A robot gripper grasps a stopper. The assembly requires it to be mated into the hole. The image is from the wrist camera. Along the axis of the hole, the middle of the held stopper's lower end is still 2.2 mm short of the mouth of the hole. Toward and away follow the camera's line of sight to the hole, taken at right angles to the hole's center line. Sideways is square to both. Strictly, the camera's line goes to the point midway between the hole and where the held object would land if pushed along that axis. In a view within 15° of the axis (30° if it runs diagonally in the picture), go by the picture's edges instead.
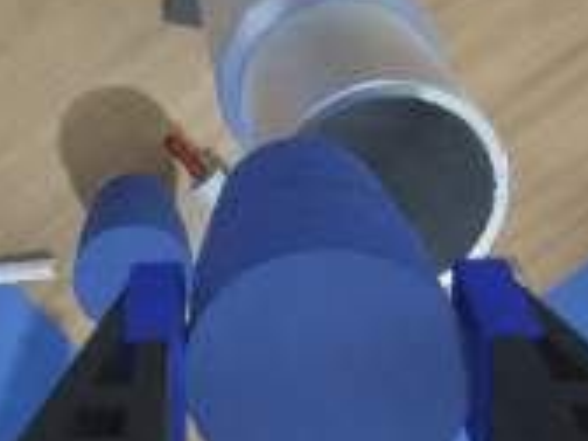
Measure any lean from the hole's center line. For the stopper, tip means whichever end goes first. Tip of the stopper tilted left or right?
Right
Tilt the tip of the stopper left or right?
Left
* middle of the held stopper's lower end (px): (299, 215)
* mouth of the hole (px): (389, 195)
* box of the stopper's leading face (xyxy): [215, 137, 383, 290]
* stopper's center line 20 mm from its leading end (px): (313, 299)
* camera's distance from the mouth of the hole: 15.3 cm
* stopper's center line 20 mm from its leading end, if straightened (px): (325, 300)
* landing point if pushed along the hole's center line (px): (297, 207)
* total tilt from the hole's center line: 4 degrees
